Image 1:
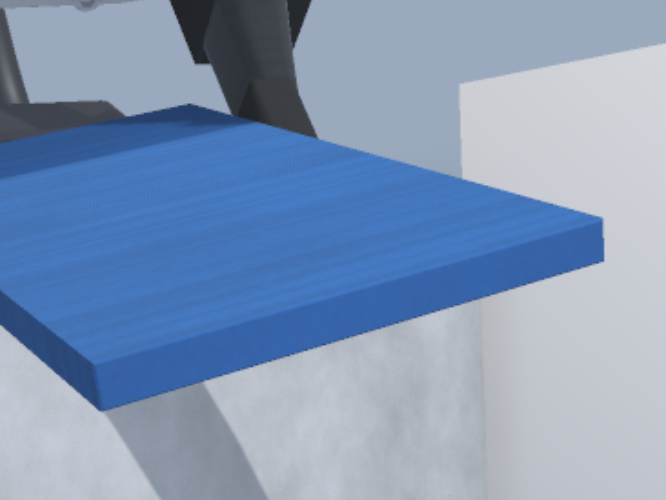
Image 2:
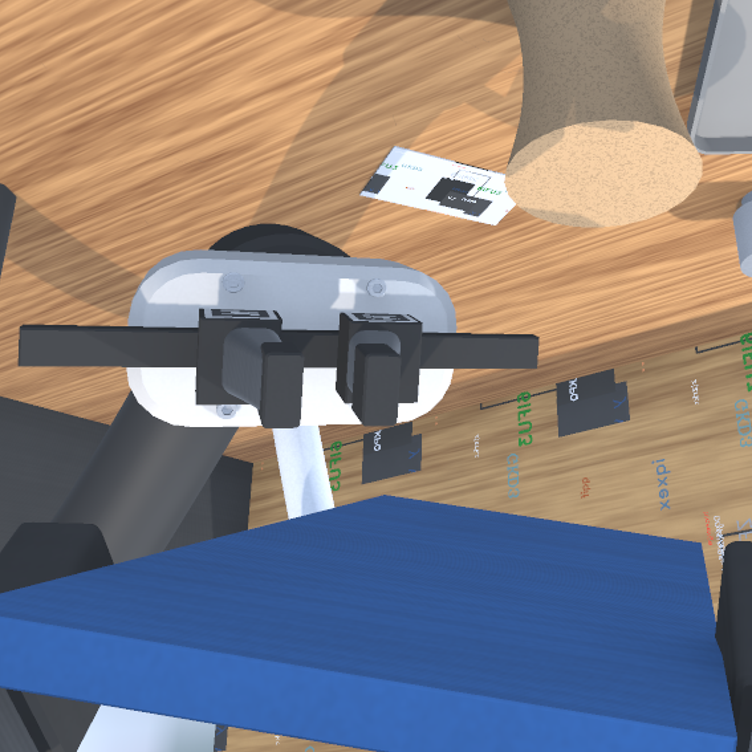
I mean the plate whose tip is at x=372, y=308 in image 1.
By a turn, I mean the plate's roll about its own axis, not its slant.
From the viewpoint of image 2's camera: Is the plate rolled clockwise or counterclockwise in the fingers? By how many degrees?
Clockwise, 7°
